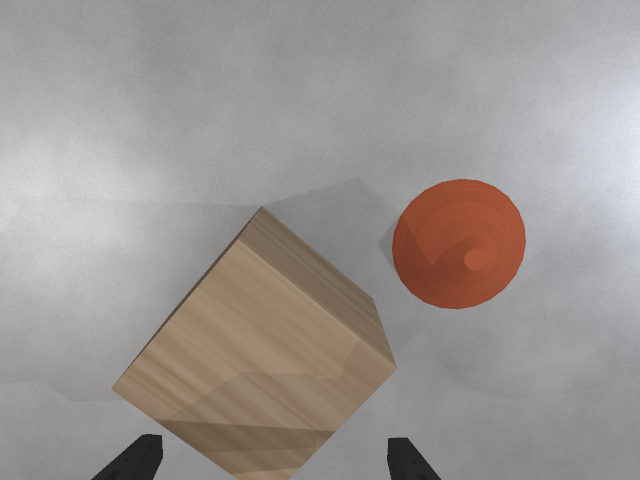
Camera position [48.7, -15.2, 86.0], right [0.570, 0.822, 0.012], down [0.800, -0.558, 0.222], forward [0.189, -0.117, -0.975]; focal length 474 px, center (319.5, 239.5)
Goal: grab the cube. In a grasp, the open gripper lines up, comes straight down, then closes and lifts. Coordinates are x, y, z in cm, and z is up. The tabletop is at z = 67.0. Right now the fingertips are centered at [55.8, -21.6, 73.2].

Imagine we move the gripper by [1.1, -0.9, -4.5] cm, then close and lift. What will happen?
It slips out as the fingers close.

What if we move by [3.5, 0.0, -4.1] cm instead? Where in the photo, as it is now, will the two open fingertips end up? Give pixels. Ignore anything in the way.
[248, 442] and [418, 444]

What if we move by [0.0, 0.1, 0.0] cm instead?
[165, 443] and [390, 446]
